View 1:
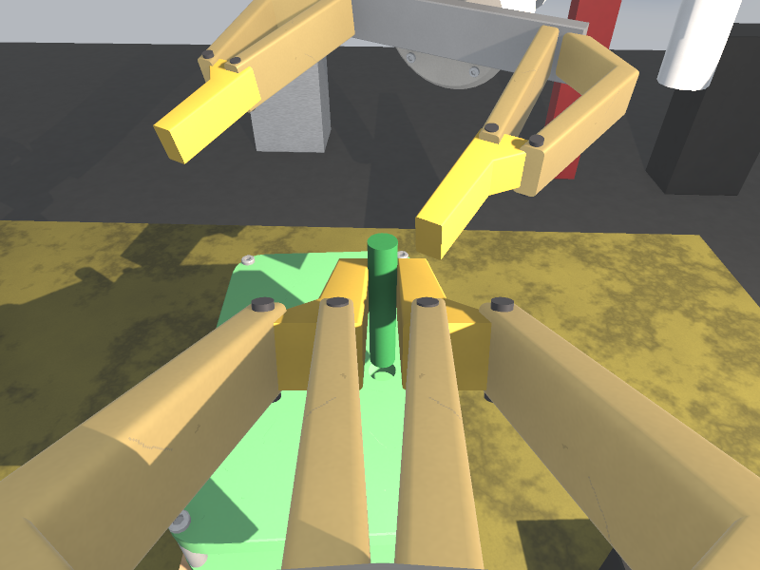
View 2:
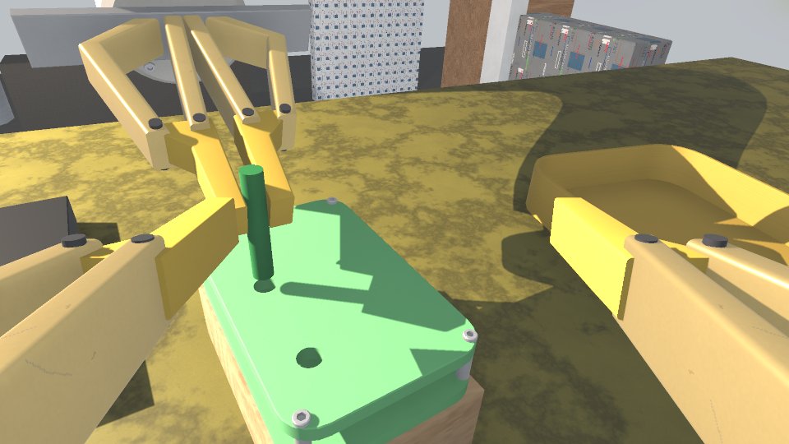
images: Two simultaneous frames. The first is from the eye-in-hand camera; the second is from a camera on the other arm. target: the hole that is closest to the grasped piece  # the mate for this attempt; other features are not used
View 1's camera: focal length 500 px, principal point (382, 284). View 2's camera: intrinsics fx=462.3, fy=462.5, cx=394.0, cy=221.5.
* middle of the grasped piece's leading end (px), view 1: (382, 358)
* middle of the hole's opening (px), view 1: (382, 370)
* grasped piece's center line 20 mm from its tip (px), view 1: (382, 311)
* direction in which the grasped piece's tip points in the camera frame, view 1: [0.00, 0.78, 0.63]
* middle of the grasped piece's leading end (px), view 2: (263, 273)
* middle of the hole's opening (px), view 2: (265, 285)
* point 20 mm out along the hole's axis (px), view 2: (260, 244)
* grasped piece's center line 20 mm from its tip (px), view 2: (258, 231)
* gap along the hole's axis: 5.8 mm
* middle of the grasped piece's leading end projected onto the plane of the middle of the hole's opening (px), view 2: (264, 285)
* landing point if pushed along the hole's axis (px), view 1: (382, 370)
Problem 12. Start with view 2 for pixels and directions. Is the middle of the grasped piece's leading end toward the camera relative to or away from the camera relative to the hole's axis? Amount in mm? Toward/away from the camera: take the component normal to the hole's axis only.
0.0 mm
